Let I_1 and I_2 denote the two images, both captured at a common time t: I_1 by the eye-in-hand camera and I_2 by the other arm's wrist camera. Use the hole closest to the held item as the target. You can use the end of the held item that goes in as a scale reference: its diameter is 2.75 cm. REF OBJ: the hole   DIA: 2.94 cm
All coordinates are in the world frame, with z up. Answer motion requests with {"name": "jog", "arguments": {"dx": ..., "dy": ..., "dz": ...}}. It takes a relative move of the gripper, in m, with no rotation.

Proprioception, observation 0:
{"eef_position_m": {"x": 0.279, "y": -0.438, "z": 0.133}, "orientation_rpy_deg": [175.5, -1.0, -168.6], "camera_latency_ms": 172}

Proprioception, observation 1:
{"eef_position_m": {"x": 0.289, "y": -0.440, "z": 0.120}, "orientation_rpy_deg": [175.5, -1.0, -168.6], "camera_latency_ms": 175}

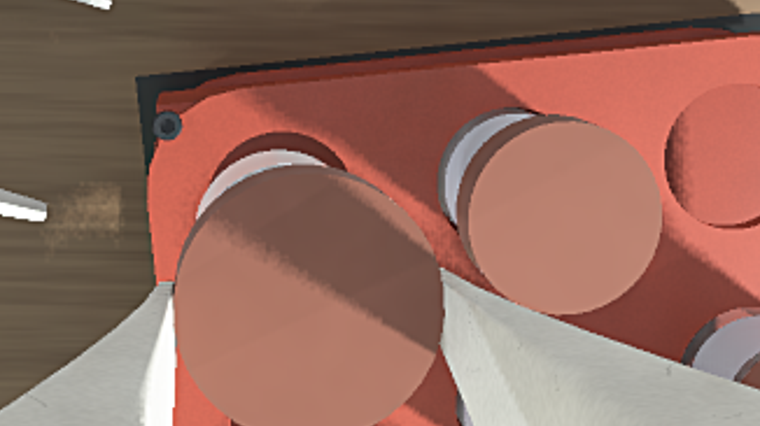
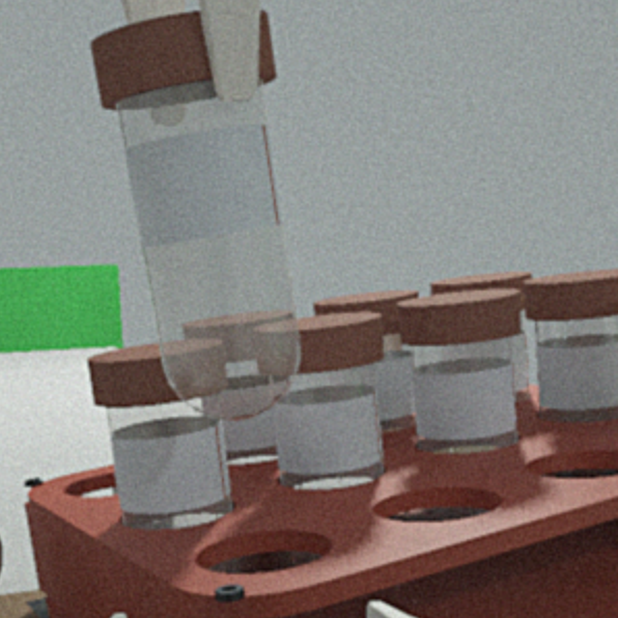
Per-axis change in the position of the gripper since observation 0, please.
{"x": 0.010, "y": -0.002, "z": -0.013}
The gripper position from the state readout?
{"x": 0.289, "y": -0.440, "z": 0.120}
